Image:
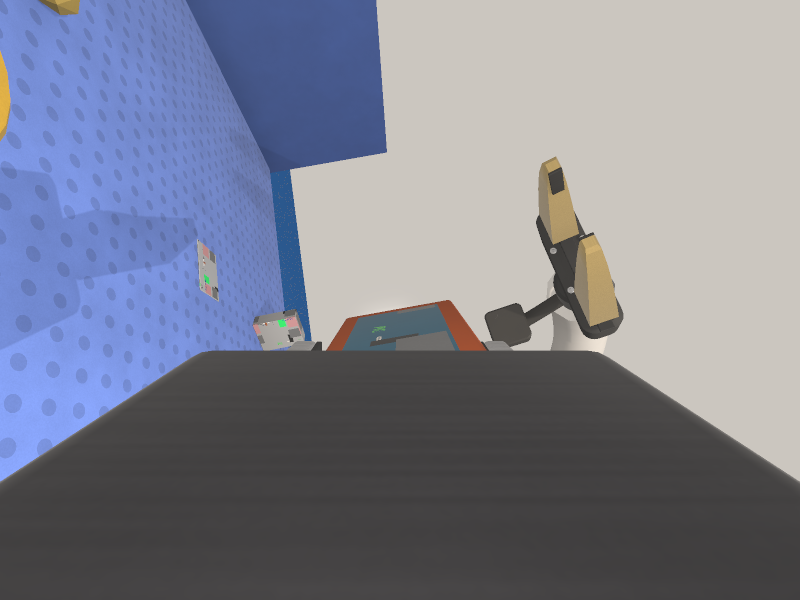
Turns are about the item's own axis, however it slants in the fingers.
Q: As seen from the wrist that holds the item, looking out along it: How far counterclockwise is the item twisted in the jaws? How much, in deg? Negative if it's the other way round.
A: 10

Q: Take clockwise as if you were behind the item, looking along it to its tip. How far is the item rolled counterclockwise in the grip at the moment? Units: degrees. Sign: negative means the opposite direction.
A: 10

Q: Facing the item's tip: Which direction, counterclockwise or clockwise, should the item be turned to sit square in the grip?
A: counterclockwise

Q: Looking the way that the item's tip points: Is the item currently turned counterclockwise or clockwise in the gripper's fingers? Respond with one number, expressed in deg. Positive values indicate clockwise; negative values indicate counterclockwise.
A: -10
